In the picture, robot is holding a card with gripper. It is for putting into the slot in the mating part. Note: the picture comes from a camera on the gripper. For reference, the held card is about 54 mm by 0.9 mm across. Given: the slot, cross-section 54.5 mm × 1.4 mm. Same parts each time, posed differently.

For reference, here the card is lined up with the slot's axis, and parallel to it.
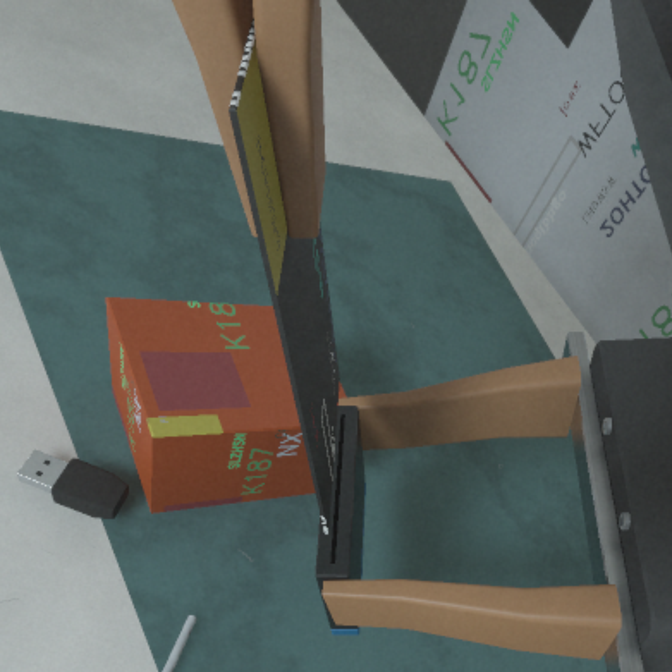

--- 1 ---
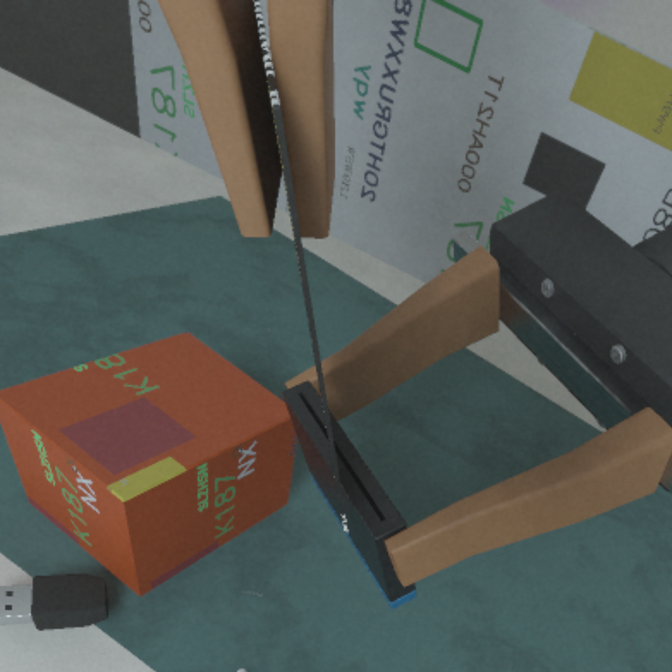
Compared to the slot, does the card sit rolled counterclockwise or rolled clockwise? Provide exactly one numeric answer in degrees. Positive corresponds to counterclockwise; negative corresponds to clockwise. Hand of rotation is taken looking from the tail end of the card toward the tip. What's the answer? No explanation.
-18
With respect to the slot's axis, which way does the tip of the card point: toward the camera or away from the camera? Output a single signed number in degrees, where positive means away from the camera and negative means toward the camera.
2
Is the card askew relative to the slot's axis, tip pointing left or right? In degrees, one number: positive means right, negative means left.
-5
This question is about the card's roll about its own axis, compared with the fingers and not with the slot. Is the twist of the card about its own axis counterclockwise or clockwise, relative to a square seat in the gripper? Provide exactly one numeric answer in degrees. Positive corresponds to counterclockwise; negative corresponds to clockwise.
11

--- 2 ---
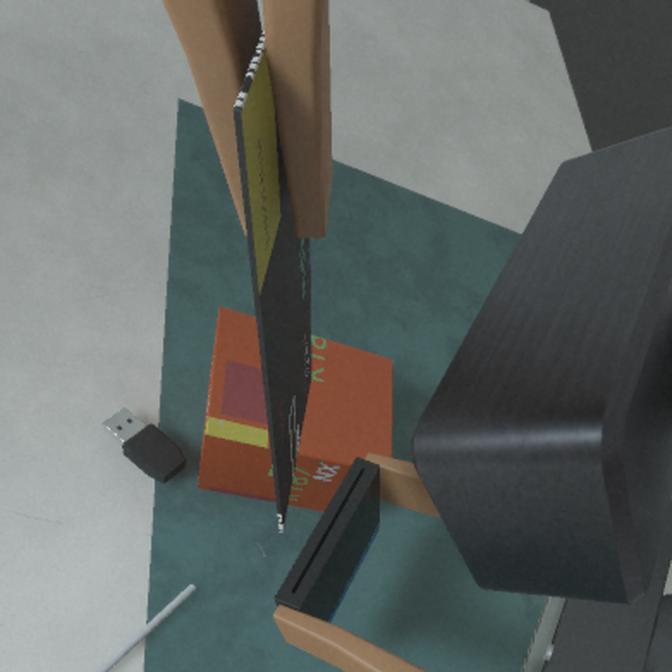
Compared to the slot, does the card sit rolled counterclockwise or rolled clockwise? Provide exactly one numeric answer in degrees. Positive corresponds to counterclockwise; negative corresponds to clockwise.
19
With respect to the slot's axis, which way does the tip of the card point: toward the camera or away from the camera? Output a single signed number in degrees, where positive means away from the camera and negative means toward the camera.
1
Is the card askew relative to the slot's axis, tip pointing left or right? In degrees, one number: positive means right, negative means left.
-5
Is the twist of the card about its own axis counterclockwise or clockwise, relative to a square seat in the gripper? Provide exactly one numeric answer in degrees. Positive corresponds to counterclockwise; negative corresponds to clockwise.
-3

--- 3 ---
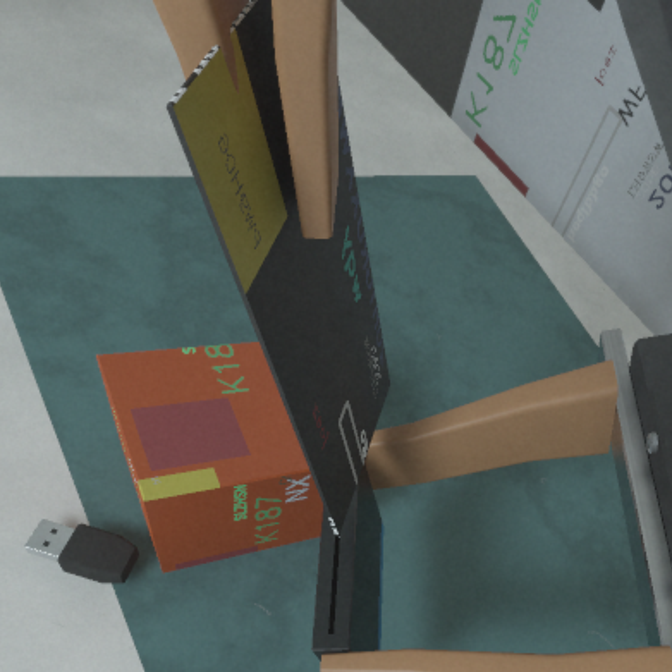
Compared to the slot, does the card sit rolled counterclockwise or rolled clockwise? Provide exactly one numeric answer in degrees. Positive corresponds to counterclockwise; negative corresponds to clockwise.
-13
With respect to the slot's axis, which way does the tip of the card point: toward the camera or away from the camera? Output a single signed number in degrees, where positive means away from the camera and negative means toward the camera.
-1
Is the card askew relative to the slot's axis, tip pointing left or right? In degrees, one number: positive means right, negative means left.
-1
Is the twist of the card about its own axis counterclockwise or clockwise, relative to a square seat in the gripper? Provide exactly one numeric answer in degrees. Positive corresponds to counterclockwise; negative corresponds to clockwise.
-13

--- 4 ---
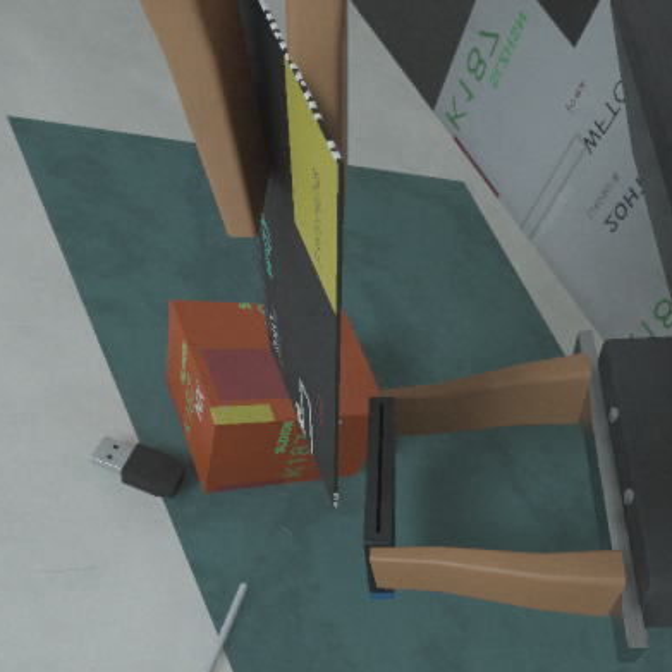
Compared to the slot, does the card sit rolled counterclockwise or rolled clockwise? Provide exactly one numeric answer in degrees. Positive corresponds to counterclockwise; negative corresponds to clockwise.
23
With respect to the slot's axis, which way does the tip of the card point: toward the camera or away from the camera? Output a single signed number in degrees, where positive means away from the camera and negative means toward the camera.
8
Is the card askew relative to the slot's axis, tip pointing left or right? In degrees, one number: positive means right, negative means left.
-6
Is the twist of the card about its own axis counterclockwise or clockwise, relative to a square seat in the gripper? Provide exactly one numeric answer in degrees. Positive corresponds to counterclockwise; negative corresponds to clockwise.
22

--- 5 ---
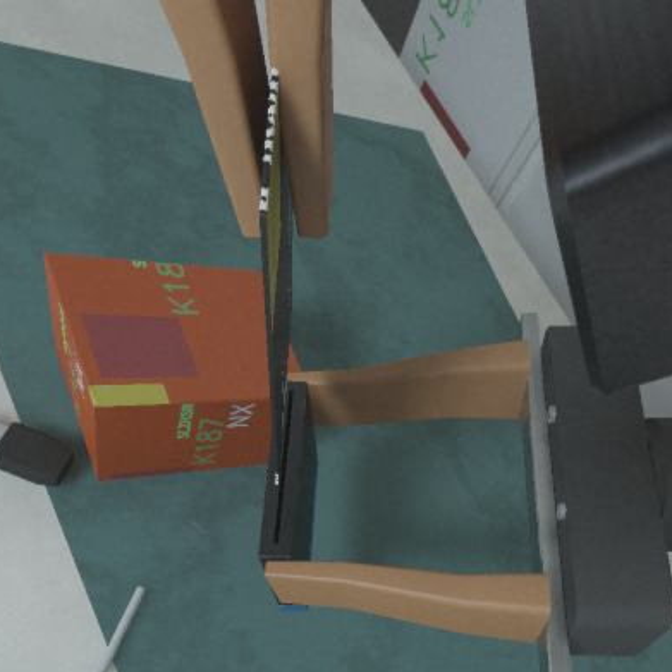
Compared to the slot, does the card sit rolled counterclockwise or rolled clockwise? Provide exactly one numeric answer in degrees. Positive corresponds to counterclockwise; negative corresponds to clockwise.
0
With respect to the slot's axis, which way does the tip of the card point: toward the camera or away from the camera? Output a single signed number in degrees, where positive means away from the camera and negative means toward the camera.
13
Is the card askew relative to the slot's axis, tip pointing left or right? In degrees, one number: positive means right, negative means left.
-5
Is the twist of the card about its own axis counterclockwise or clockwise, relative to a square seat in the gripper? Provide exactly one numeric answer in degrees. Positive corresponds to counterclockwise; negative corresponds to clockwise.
-2
